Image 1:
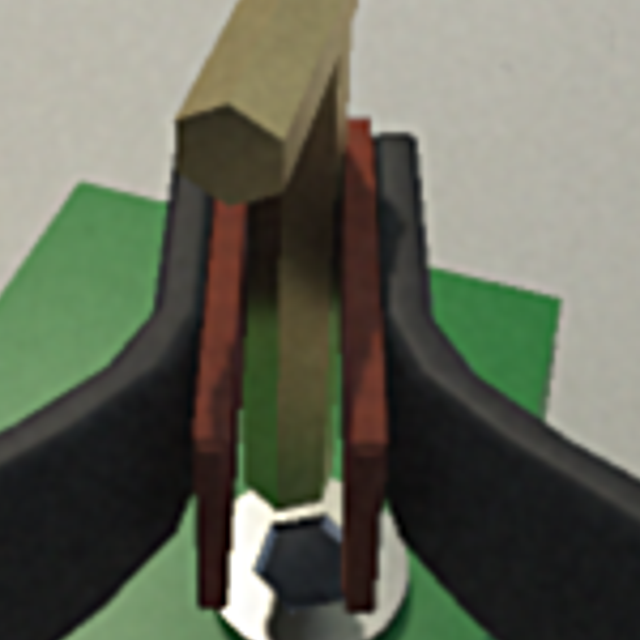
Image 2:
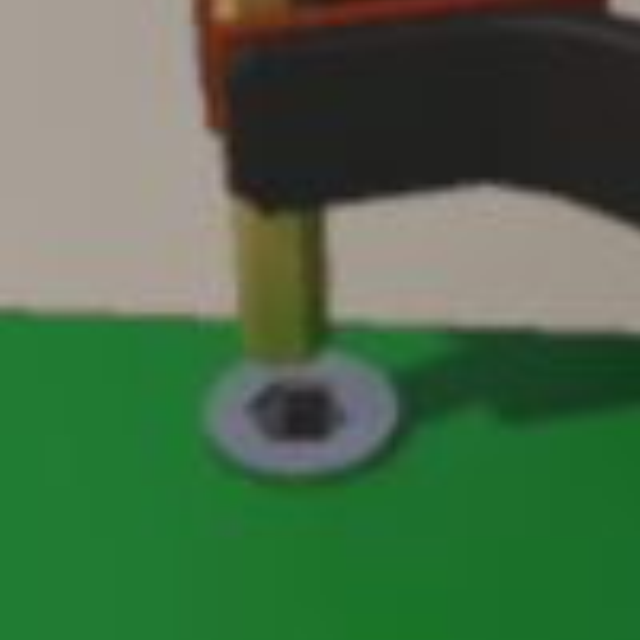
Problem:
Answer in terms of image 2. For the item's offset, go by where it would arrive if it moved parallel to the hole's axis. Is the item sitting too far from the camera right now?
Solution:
No
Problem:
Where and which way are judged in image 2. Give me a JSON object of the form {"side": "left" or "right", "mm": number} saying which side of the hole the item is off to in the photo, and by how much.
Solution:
{"side": "left", "mm": 1}
